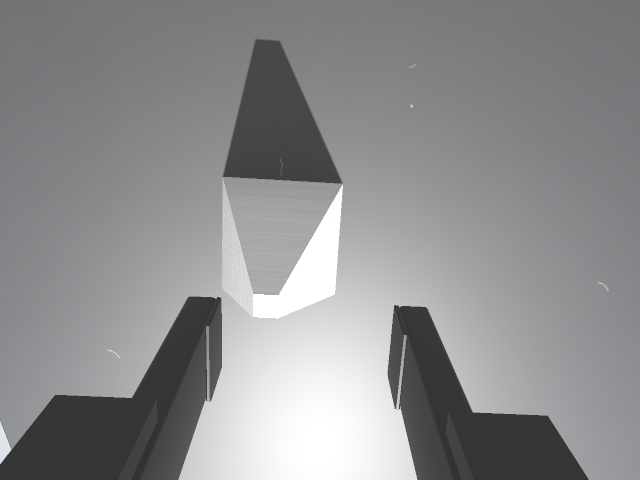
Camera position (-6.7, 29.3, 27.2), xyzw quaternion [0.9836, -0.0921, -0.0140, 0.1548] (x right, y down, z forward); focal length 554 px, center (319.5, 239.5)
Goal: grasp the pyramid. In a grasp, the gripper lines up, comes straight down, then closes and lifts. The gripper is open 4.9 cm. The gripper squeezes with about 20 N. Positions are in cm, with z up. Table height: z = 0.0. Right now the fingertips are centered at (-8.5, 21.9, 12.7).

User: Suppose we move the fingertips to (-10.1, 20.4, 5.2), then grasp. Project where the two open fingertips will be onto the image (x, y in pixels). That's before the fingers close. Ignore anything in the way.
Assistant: (222, 287) and (337, 292)

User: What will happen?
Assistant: It's held firmly, and lifts cleanly.

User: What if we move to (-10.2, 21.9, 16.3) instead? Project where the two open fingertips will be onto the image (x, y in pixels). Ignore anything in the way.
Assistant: (125, 418) and (338, 427)

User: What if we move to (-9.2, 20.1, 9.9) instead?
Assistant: (227, 342) and (368, 348)

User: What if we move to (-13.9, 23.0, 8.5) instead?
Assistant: (90, 275) and (226, 281)
